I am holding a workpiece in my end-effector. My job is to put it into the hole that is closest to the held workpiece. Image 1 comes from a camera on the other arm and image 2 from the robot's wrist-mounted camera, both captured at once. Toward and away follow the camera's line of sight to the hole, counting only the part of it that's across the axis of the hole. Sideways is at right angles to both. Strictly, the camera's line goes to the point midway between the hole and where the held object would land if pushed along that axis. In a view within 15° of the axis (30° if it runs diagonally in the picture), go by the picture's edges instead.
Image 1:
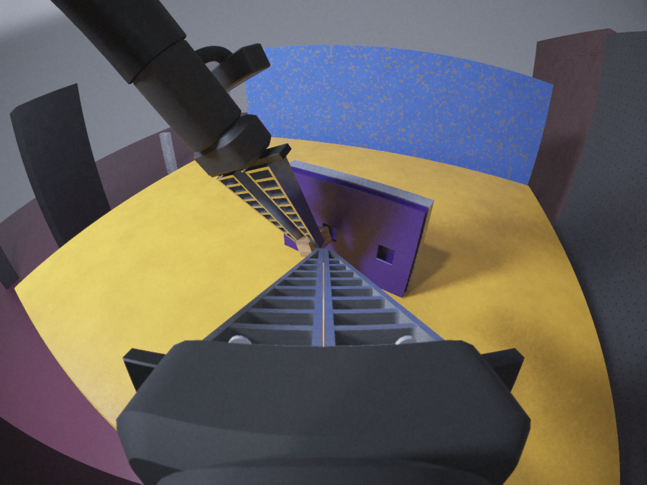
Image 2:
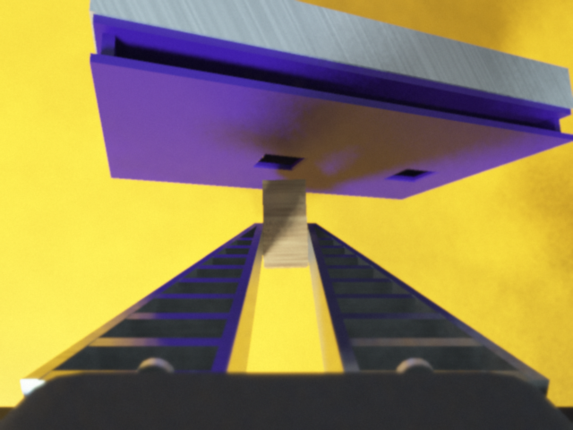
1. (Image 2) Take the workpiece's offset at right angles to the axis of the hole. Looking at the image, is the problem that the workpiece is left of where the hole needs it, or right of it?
It's right of it.
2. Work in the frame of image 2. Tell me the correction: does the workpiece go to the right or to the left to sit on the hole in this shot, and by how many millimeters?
To the left, 1.6 millimeters
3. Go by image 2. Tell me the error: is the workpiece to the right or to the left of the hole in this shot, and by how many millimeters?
To the right, 1.6 millimeters
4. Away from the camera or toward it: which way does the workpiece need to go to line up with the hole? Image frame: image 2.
away
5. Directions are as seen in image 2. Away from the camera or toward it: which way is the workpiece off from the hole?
toward
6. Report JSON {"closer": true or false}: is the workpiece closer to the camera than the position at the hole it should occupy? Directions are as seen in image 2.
{"closer": true}
